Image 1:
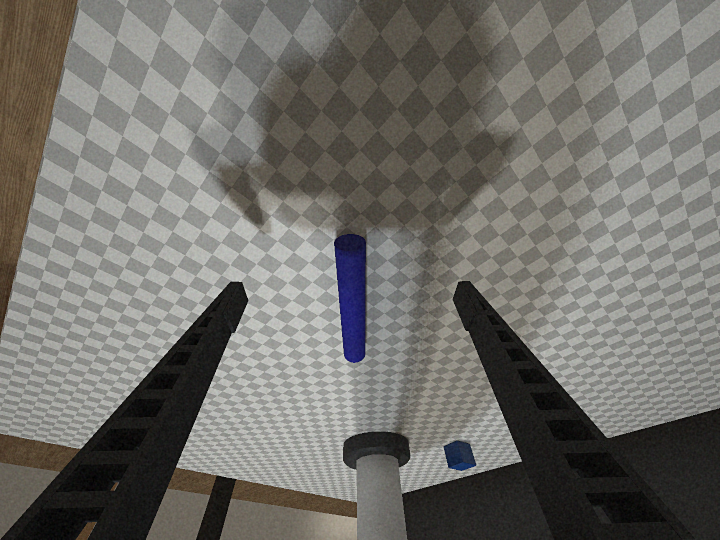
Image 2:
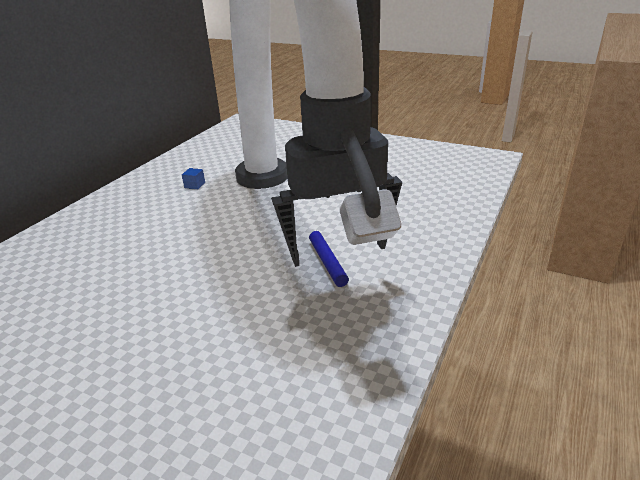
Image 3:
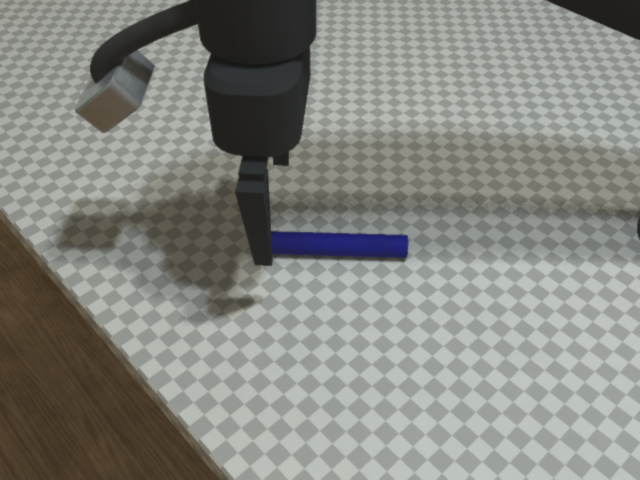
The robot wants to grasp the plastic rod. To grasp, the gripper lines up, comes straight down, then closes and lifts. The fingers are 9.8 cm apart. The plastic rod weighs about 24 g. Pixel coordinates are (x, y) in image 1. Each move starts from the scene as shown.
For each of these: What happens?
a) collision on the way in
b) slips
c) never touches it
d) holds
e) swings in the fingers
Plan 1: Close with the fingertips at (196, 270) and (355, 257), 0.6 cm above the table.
a
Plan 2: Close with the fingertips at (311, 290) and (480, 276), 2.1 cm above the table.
c
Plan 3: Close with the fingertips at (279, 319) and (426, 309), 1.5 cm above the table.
b
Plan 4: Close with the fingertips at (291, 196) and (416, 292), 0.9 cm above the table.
b
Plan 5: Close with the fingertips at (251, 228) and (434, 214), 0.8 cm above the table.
c
